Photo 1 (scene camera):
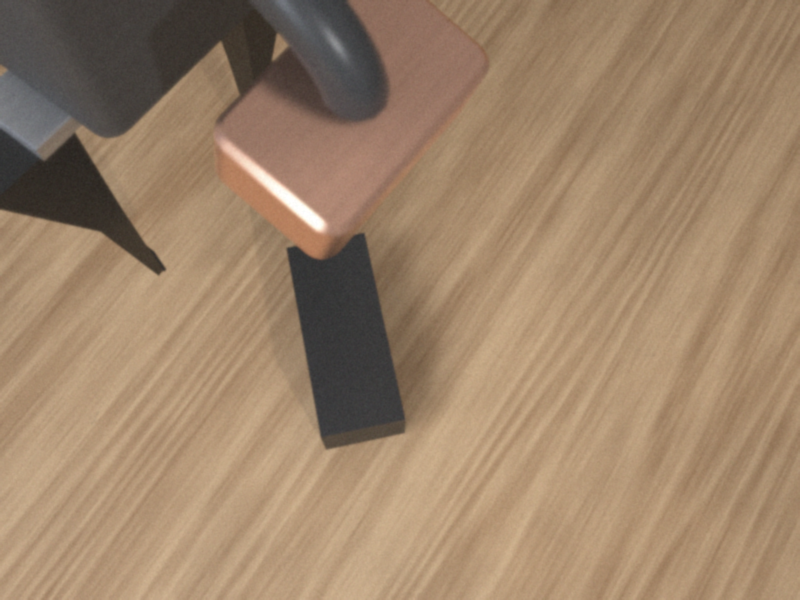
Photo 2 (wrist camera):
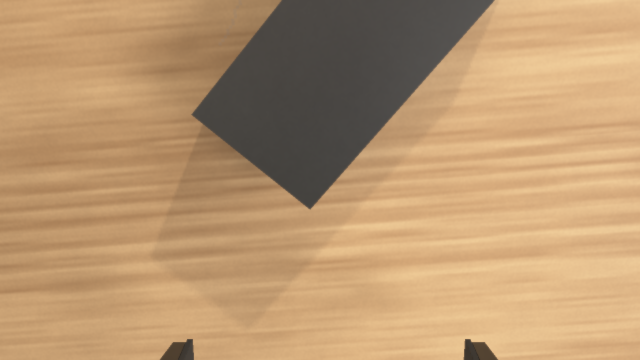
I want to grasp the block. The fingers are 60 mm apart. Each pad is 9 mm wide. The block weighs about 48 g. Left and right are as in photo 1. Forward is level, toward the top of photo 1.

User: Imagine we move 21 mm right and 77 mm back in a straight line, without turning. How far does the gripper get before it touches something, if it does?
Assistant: About 41 mm
